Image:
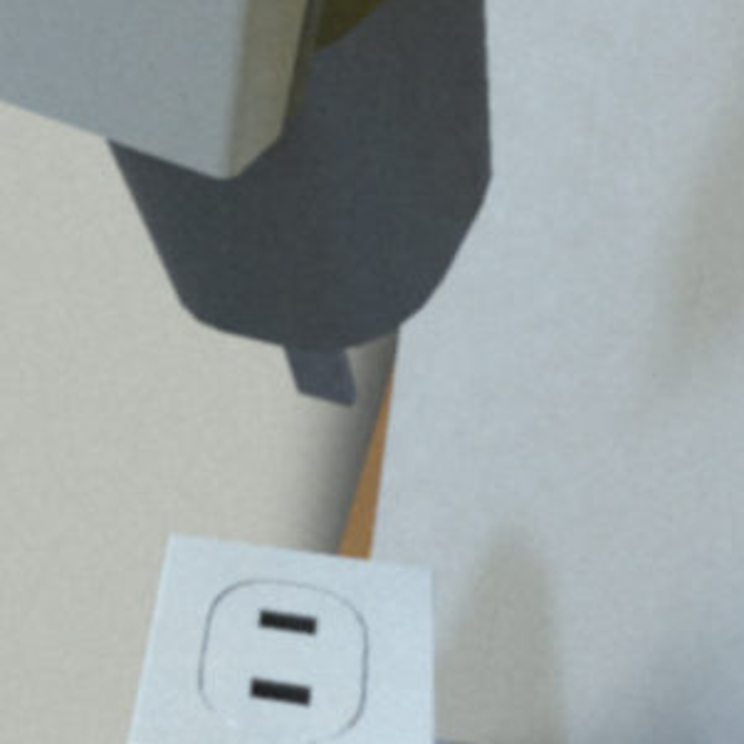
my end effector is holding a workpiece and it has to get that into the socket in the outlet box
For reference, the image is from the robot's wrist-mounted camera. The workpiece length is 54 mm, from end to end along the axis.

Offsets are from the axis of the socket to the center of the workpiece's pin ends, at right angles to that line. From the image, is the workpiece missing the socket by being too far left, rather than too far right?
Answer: Yes
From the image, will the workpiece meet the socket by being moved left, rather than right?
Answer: No
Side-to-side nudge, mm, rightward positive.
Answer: 1.4 mm
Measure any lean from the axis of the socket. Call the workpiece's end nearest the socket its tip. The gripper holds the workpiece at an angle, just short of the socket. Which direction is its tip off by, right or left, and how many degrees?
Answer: Right, 15.7 degrees
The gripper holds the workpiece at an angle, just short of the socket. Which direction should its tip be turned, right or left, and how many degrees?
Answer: Left, 15.7 degrees
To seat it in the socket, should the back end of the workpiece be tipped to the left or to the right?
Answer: right
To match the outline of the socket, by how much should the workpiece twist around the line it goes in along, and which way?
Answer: Anticlockwise, 22.3°.
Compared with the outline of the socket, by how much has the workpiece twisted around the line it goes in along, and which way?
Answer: Clockwise, 22.3°.
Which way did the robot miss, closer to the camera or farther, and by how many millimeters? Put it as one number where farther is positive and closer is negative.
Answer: +5.7 mm
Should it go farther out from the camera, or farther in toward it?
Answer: Farther in toward the camera, 5.7 mm.
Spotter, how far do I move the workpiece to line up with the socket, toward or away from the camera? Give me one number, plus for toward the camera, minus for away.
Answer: +5.7 mm
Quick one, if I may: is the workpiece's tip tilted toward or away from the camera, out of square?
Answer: Away
